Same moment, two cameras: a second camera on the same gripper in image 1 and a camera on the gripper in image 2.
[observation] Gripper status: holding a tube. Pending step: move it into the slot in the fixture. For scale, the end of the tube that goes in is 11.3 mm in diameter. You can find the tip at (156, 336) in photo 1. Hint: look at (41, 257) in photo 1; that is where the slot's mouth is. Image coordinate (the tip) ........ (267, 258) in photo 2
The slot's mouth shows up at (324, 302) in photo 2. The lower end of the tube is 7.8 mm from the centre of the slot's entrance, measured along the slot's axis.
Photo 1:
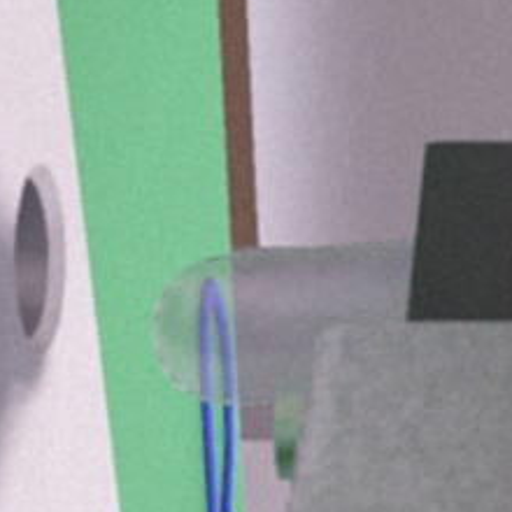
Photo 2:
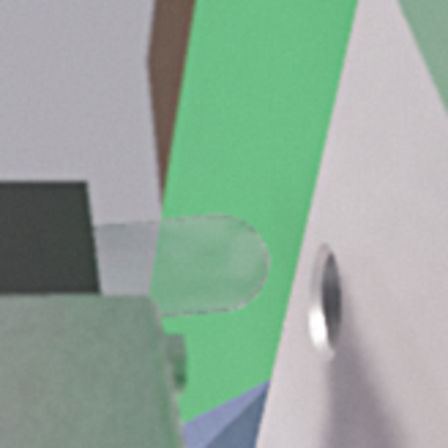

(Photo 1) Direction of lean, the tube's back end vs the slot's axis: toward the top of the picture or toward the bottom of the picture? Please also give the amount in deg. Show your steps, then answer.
Tip at (156, 336)
10 mm back along its center line: (287, 324)
If it were straight, that would be at (289, 335)
The difference has a component of 11.3 px toward the top of the picture
At about 13.29 px/mm, that's 11.3 / 13.29 = 0.9 mm
Its back end leans asin(0.9 / 10) = 5° that way, so its tip points toward the bottom of the picture
So: 5° up
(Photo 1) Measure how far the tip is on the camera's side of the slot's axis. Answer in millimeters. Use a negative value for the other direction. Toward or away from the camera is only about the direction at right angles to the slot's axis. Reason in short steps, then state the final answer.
Photo 1: tip at (156, 336), slot at (41, 257)
Photo 2: tip at (267, 258), slot at (324, 302)
Let g be the gap along the axis, d the offset away from photo 1's camera, and s the offset downward in photo 1
s ≈ 5.9 mm
In photo 1 it looks 8.4 mm out along the axis: 0.96 g + 0.26 d - 0.01 s = 8.4
In photo 2 it looks -5.0 mm across the axis (down is positive): -0.96 d - 0.29 s = -5.0
Solving: g = 7.9 mm, d = 3.4 mm
So: -3.4
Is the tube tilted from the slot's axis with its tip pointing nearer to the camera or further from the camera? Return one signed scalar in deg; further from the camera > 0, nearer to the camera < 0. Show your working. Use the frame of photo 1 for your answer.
Tip at (156, 336)
10 mm back along its center line: (287, 324)
If it were straight, that would be at (289, 335)
The difference has a component of 1.1 px nearer to the camera
At about 1.88 px/mm, that's 1.1 / 1.88 = 0.6 mm
Its back end leans asin(0.6 / 10) = 3° that way, so its tip points further from the camera
So: +3
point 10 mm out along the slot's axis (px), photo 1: (177, 256)
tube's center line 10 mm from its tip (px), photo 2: (180, 266)
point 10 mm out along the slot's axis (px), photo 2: (240, 302)
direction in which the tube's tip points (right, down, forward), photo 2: [0.99, -0.09, -0.07]
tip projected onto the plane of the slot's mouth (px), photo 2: (334, 258)
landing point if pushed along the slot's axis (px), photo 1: (54, 336)
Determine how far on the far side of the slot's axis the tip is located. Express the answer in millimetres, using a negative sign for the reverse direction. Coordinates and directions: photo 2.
-4.6
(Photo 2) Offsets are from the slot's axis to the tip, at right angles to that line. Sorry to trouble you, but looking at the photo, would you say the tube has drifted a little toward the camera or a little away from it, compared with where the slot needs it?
toward
